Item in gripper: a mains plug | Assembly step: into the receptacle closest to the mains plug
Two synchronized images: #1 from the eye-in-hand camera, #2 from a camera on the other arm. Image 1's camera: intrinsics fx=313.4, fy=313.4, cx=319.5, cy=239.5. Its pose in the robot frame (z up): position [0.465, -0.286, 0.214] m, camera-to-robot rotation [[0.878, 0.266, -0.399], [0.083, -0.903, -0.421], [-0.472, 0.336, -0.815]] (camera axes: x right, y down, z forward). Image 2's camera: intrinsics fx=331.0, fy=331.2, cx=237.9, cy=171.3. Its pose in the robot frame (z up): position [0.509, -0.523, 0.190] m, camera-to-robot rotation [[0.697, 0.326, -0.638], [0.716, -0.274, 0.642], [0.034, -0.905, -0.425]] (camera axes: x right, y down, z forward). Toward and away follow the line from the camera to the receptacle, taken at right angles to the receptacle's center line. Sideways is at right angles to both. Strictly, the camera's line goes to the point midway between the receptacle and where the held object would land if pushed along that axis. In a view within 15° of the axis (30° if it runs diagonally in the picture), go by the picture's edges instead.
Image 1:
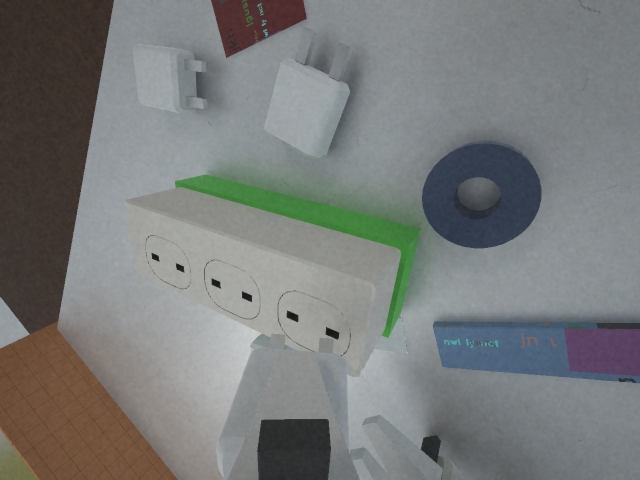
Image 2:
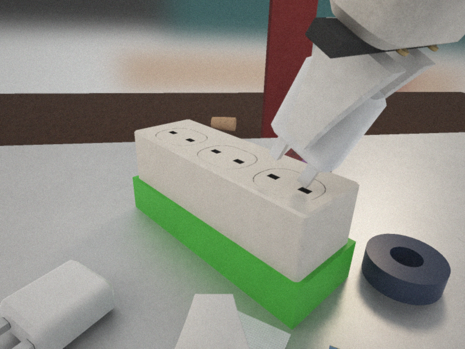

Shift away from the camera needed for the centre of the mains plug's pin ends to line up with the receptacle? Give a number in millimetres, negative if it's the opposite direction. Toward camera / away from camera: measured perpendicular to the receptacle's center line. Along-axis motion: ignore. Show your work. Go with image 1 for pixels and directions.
Image 1: tip at (302, 338), receptacle at (311, 324)
Image 2: tip at (288, 170), receptacle at (288, 183)
Let g be the gap along the axis, d the offset away from image 1's camera, and s the offset to the right in image 1
s ≈ 1.1 mm
In image 1 it looks 7.5 mm out along the axis: 0.73 g + 0.69 d = 7.5
In image 2 it looks 7.1 mm out along the axis: 0.9 g - 0.21 d - 0.4 s = 7.1
Solving: g = 8.8 mm, d = 1.6 mm
Answer: -1.6
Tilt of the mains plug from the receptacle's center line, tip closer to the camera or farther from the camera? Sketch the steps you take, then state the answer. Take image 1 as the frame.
Tip at (302, 338)
10 mm back along its center line: (299, 354)
If it were straight, that would be at (290, 352)
The difference has a component of 3.5 px closer to the camera
At about 1.49 px/mm, that's 3.5 / 1.49 = 2.3 mm
Its tail end leans asin(2.3 / 10) = 13° that way, so its tip points farther from the camera
Answer: farther
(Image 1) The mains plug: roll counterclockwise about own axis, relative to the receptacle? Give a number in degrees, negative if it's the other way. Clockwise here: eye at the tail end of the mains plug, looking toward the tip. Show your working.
Across its tip, its midline runs from (271, 336) to (333, 341)
Matched to the receptacle, that would run from (271, 335) to (333, 342)
So it's rolled about 2° counterclockwise
Answer: 2
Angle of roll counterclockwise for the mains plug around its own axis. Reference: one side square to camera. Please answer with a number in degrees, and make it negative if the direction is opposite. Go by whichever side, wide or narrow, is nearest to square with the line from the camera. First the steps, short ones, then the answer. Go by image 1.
Across its tip, its midline runs from (271, 336) to (333, 341)
Square to the camera, that would run from (271, 334) to (332, 343)
So it's rolled about 5° counterclockwise
Answer: 5
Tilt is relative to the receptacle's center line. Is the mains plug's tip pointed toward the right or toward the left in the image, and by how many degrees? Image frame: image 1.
Toward the left, 21°
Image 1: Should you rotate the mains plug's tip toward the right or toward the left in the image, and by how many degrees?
Toward the right, 21°
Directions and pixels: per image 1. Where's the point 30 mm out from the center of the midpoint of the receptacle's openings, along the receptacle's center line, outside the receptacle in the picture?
(274, 366)
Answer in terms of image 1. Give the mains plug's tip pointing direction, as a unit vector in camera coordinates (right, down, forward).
[0.05, -0.38, 0.92]
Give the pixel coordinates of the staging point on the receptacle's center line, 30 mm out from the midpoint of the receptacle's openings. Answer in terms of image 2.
(294, 131)
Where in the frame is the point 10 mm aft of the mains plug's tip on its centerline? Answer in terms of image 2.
(296, 156)
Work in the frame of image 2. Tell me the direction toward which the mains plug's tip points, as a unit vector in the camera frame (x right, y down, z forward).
[-0.36, 0.69, 0.62]
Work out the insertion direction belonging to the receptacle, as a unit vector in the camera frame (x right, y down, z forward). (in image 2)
[-0.03, 0.90, 0.42]
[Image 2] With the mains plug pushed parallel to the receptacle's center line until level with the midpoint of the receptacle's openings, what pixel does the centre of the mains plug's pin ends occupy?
(286, 184)
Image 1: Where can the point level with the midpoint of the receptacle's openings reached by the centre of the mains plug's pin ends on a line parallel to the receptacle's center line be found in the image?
(311, 328)
